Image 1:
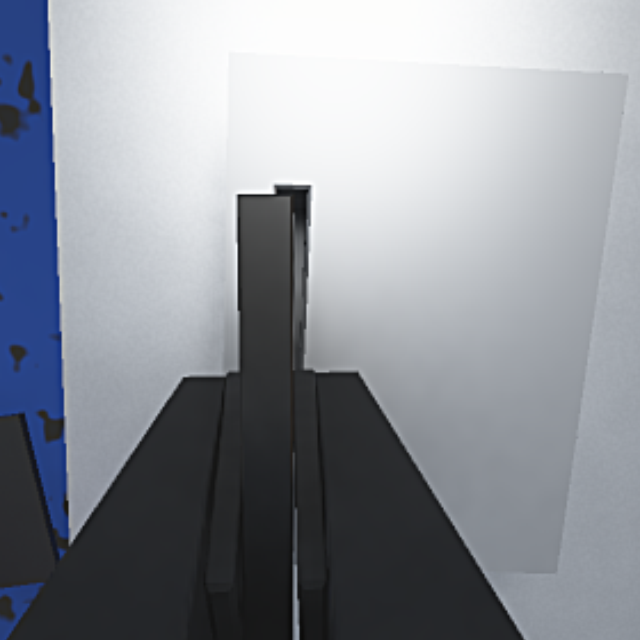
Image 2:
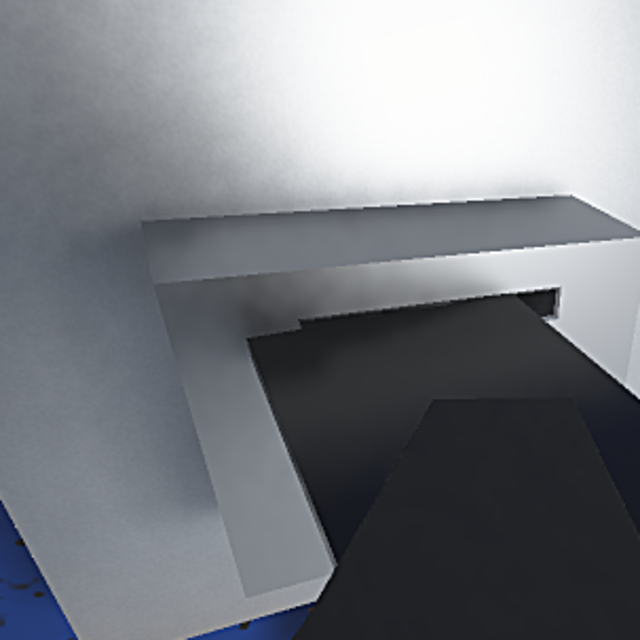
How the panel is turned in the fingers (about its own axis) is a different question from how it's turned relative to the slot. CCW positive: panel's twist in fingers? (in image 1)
-2°
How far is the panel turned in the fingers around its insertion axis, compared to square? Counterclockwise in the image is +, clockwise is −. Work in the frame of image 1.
-2°
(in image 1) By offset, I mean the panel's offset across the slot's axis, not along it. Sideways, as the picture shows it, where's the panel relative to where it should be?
Too far left
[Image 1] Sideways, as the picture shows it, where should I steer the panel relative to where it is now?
Further right
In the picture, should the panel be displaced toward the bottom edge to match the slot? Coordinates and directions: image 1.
No
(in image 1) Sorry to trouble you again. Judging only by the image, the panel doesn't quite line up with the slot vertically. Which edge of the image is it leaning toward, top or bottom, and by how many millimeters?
Bottom, 8.5 mm
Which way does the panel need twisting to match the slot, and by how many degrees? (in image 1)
Clockwise, 2°
